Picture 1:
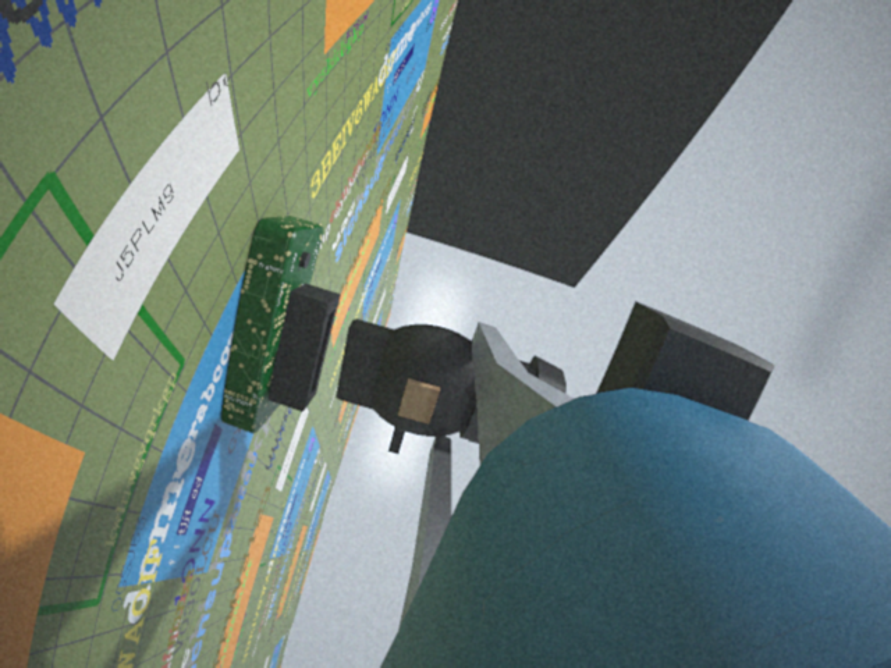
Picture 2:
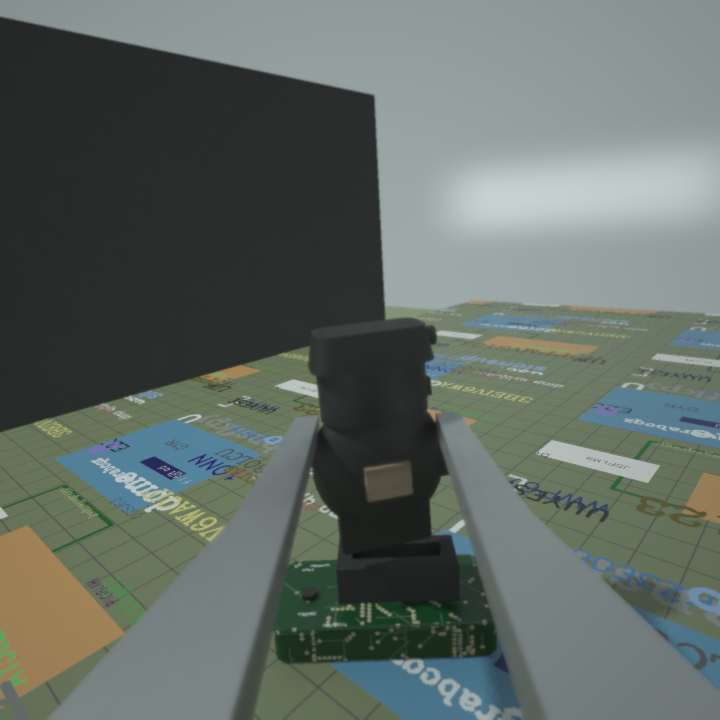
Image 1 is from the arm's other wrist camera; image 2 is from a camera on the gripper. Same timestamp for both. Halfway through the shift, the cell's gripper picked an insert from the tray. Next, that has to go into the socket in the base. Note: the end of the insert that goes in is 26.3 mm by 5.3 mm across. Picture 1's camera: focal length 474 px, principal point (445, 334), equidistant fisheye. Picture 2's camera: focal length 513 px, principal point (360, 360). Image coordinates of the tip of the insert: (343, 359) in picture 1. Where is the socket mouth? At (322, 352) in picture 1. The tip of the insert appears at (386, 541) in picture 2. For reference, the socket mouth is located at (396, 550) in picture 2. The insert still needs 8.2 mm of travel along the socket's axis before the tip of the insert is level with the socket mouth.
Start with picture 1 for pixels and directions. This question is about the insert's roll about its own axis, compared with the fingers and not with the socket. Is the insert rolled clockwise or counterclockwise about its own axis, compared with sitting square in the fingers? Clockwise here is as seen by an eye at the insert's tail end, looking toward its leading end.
Counterclockwise

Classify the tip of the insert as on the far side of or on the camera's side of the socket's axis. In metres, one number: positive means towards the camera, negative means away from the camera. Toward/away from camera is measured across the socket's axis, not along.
0.008

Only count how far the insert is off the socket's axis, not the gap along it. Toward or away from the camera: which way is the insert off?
Toward the camera

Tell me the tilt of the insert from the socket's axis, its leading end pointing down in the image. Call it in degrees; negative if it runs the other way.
2

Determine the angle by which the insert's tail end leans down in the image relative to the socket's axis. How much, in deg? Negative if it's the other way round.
-2

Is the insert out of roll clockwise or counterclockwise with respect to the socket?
Counterclockwise
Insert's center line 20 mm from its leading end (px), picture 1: (408, 377)
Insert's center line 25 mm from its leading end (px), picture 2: (379, 463)
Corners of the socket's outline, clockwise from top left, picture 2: (351, 545), (439, 542), (442, 555), (351, 559)
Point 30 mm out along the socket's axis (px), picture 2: (391, 461)
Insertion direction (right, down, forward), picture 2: [0.06, 0.97, 0.25]
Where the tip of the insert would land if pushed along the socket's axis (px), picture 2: (387, 565)
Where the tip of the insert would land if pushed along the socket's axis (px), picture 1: (317, 351)
